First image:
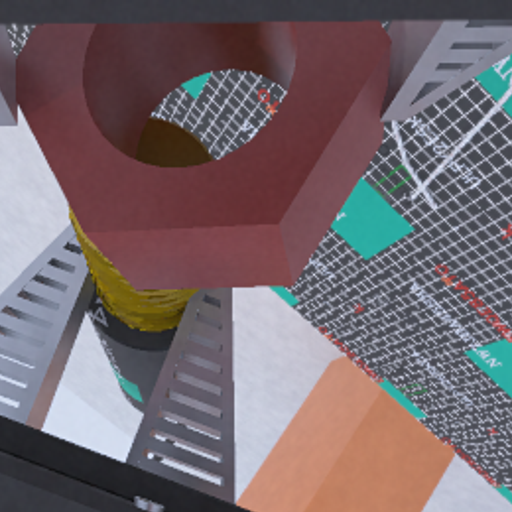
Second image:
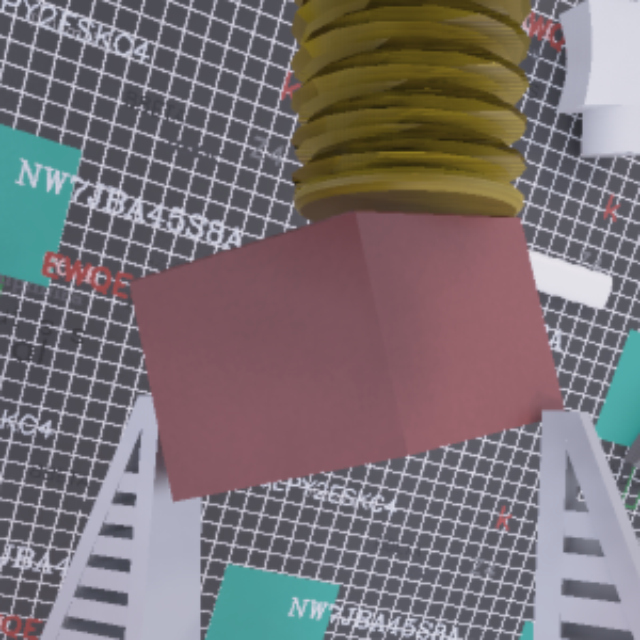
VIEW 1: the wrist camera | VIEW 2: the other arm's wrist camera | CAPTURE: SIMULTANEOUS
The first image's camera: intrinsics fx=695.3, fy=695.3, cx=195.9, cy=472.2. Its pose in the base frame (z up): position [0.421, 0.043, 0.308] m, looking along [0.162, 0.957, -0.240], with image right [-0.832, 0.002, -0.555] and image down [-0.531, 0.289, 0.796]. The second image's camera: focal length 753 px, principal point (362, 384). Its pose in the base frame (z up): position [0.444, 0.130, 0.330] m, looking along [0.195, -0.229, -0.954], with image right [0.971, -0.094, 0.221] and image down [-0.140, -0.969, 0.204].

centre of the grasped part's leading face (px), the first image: (219, 154)
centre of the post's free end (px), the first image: (144, 188)
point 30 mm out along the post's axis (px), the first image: (129, 53)
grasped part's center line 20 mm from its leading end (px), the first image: (187, 63)
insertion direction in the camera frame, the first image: [-0.02, 0.07, 1.00]
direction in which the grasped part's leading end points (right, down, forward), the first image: [0.21, 0.07, 0.97]
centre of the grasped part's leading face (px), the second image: (320, 273)
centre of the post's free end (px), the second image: (407, 214)
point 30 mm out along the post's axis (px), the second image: (403, 509)
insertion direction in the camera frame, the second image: [0.01, -1.00, -0.03]
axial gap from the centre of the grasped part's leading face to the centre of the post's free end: 5.3 mm
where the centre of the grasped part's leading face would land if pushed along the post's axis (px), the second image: (320, 224)
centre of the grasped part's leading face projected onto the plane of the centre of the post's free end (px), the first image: (217, 173)

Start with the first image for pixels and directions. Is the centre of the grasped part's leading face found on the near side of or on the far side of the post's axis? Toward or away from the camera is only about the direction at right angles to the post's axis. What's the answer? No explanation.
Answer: far side

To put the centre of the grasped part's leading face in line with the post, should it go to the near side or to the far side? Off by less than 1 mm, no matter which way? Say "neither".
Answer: near side

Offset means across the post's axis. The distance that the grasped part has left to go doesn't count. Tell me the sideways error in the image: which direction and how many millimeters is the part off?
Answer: Right, 10.8 mm

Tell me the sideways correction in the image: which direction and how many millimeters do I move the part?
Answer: Left, 10.8 mm

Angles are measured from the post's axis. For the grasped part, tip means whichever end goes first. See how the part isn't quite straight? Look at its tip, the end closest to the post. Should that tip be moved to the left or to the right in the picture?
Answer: Left

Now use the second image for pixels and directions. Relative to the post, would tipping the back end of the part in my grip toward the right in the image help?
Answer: No

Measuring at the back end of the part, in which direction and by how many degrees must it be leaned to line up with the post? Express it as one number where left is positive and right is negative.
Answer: +13°
